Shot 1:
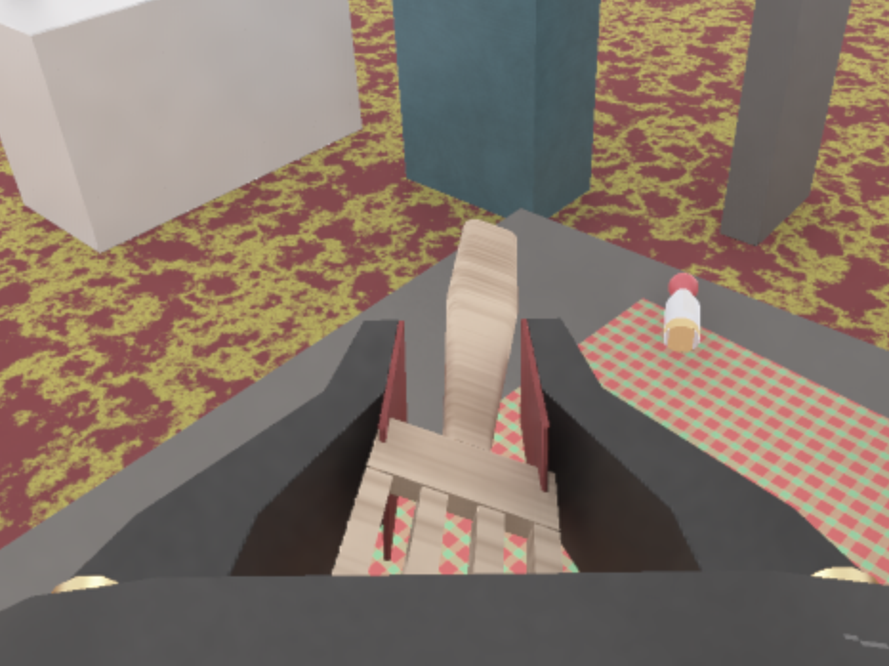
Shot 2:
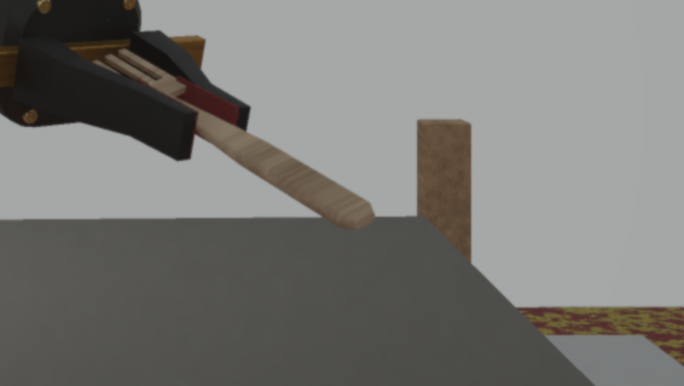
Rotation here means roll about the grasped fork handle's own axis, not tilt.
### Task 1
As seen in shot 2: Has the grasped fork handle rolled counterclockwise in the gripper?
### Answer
yes

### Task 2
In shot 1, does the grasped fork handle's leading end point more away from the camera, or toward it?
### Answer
away
